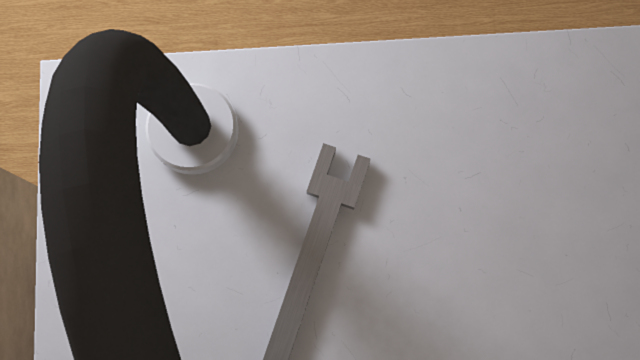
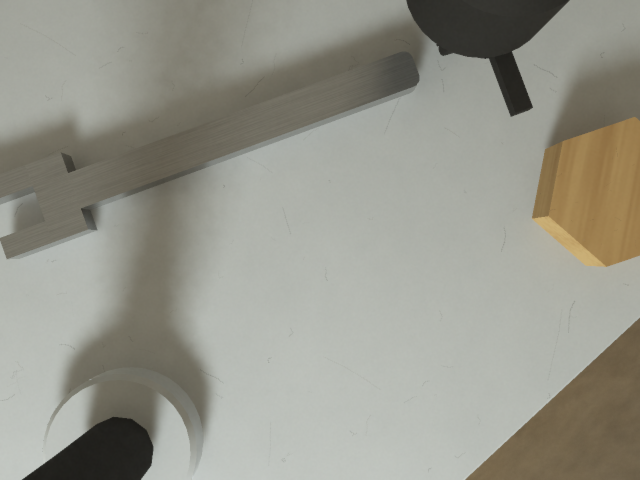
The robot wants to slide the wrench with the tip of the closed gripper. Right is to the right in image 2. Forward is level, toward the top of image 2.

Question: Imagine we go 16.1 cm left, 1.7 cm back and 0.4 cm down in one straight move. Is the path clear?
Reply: No.
